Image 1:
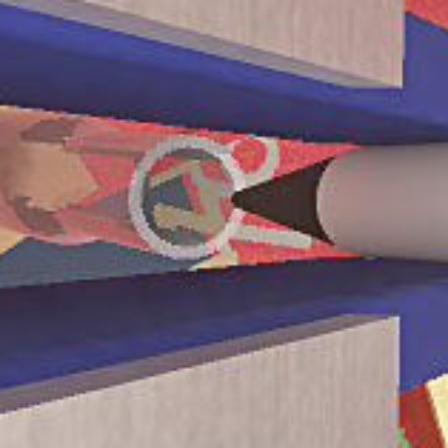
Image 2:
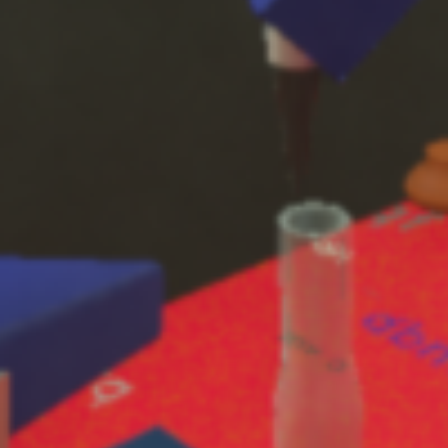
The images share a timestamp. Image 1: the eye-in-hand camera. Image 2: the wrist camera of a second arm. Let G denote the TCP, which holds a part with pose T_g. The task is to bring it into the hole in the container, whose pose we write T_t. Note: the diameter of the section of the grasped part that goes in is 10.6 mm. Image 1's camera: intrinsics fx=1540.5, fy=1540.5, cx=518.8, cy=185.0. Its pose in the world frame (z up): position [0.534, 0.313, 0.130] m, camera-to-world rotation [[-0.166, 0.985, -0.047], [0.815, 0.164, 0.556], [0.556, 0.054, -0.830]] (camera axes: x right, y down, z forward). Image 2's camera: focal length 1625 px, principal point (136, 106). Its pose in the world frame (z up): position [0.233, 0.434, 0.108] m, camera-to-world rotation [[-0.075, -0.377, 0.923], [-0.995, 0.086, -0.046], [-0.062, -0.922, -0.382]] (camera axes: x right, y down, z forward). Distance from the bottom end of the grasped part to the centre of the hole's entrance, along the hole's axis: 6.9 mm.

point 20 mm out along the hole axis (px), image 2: (312, 131)
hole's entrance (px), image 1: (188, 197)
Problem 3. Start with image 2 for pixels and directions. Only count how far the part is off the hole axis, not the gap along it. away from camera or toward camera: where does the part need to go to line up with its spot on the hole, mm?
away from camera, 1.3 mm
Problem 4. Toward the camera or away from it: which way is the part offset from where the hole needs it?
Toward
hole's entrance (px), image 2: (314, 220)
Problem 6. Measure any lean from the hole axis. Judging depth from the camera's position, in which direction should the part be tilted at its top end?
Away from the camera's position
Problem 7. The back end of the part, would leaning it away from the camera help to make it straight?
Yes
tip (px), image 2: (297, 193)
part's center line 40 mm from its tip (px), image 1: (411, 201)
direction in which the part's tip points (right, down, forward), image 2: [0.05, 0.90, 0.43]
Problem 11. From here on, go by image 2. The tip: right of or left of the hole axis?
left
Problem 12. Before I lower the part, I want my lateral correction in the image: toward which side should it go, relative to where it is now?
The right.
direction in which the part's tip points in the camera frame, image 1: [-0.56, 0.00, 0.83]
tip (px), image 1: (239, 199)
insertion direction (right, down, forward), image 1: [-0.56, -0.05, 0.83]
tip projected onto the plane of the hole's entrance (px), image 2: (298, 223)
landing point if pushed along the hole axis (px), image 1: (216, 196)
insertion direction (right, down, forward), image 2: [0.06, 0.92, 0.38]
